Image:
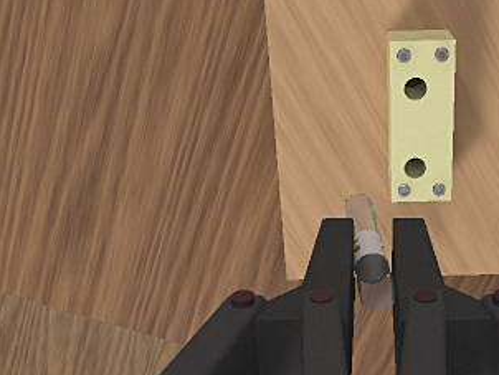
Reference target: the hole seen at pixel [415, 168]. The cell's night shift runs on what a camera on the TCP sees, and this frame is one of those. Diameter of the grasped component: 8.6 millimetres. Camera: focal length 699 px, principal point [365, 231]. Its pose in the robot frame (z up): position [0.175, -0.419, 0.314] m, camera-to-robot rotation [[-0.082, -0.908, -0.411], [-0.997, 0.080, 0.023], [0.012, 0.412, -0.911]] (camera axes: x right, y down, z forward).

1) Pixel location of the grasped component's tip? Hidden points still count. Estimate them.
[358, 205]
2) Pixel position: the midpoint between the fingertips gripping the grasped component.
[373, 258]
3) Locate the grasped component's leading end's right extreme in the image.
[370, 203]
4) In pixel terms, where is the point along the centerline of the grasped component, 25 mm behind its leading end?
[366, 242]
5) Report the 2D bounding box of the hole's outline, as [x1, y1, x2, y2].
[404, 157, 425, 178]
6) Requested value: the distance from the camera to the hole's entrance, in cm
30.2 cm
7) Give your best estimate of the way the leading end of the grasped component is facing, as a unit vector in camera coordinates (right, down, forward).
[-0.10, -0.43, 0.90]
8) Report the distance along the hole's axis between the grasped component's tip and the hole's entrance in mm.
89.3 mm
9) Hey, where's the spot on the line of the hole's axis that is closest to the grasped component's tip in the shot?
[437, 262]
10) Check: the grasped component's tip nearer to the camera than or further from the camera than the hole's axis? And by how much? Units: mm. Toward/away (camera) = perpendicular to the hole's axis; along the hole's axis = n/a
22.6 mm nearer
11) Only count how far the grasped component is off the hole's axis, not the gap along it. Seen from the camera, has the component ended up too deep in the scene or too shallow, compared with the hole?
Too shallow
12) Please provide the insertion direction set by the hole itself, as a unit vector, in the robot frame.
[0.00, 0.00, -1.00]
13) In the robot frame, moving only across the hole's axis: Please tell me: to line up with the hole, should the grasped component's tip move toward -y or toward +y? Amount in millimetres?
23.0 mm -y
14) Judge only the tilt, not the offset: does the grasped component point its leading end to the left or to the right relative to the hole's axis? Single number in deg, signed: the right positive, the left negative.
-5
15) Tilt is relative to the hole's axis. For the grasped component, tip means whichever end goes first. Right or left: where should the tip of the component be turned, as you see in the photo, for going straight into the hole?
right
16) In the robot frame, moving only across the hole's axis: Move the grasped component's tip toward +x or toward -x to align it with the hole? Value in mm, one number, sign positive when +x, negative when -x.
-21.3
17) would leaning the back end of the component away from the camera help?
no
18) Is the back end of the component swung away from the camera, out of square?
Yes
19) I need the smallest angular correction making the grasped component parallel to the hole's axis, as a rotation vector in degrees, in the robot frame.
[-5, 2, 0]
